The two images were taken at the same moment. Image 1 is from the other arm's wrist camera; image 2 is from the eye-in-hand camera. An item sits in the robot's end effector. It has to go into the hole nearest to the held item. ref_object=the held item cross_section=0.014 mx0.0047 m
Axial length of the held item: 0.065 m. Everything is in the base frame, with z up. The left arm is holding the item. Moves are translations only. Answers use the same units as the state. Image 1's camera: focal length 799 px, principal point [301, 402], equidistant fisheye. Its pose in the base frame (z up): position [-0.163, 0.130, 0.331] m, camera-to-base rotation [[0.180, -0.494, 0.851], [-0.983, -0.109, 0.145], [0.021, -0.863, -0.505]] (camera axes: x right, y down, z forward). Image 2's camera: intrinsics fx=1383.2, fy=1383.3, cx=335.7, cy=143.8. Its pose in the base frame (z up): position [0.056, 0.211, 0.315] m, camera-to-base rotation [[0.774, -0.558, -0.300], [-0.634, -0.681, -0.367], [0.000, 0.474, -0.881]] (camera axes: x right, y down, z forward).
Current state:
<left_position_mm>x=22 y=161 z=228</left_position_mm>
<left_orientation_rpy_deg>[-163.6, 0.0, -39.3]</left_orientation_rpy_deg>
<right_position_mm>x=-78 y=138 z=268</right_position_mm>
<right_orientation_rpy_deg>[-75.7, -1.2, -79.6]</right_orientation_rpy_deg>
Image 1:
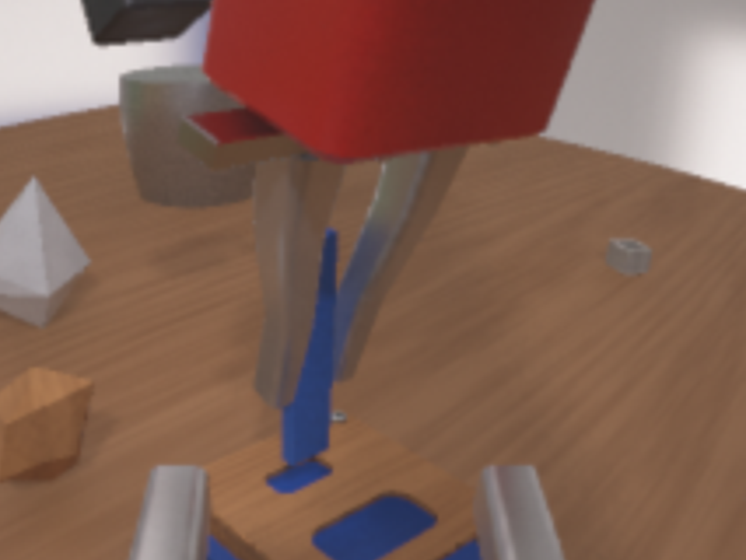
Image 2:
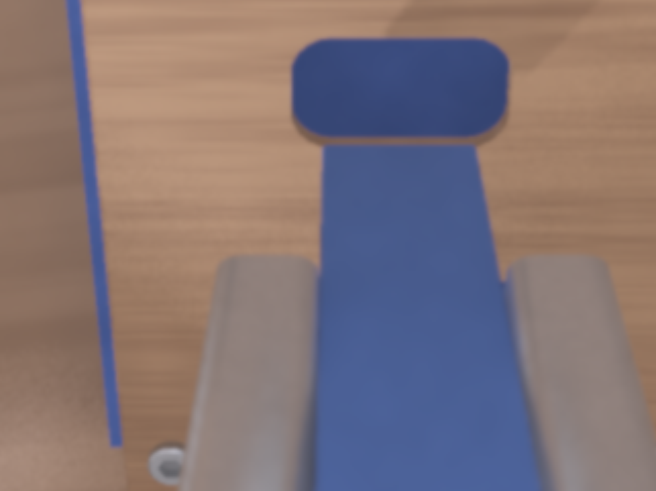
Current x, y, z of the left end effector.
x=22 y=161 z=228
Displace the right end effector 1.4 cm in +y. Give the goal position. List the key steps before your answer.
Now at x=-78 y=138 z=268
Move by x=0 y=14 z=0
x: -78 + 0 = -78
y: 138 + 14 = 152
z: 268 + 0 = 268
Final answer: x=-78 y=152 z=268
